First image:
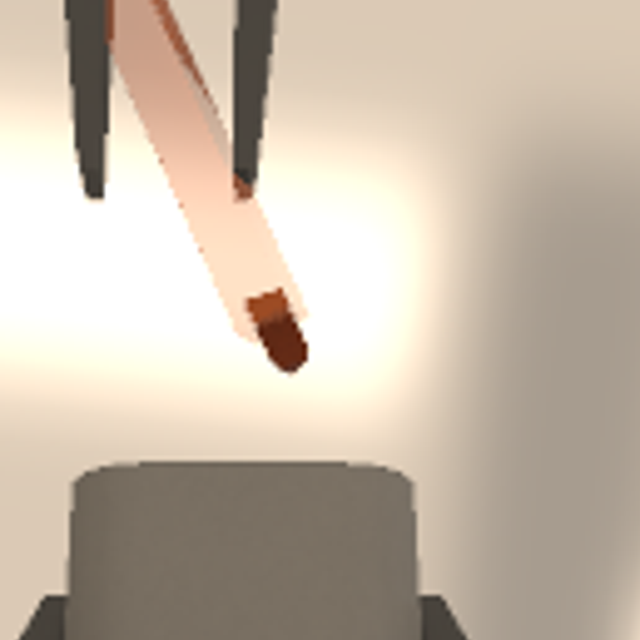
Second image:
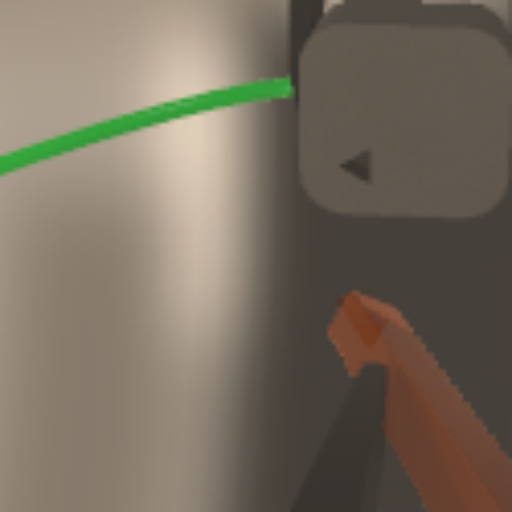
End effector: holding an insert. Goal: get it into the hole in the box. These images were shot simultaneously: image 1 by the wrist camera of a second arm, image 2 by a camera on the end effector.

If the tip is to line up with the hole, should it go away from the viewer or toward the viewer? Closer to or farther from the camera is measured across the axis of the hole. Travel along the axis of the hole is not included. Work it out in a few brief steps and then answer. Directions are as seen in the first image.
The first image: tip at [293, 368], hole at [309, 532]
The second image: tip at [349, 301], hole at [359, 166]
Let g be the gap along the axis, d the offset away from the first image's camera, and s the offset to the right in the first image
s ≈ -1.2 mm
In the first image it looks 15.7 mm out along the axis: 0.96 g - 0.29 d = 15.7
In the second image it looks 14.8 mm out along the axis: 0.34 g + 0.92 d + 0.21 s = 14.8
Solving: g = 19.2 mm, d = 9.3 mm
Answer: Toward

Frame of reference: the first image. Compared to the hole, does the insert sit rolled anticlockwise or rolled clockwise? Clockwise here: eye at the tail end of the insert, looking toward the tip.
Clockwise

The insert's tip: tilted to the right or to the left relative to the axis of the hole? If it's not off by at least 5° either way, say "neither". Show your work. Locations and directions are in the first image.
Tip at [293, 368]
30 mm back along its center line: [182, 123]
If it were straight, that would be at [289, 105]
The difference has a component of 106.3 px to the left
At about 9.56 px/mm, that's 106.3 / 9.56 = 11.1 mm
Its tail end leans asin(11.1 / 30) = 22° that way, so its tip points to the right
Answer: Right
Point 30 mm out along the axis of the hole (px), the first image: [303, 221]
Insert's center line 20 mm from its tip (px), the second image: [406, 387]
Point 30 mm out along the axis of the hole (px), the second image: [330, 263]
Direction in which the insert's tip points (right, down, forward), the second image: [-0.38, -0.31, 0.87]
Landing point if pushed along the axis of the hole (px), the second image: [365, 236]
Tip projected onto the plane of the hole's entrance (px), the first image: [296, 562]
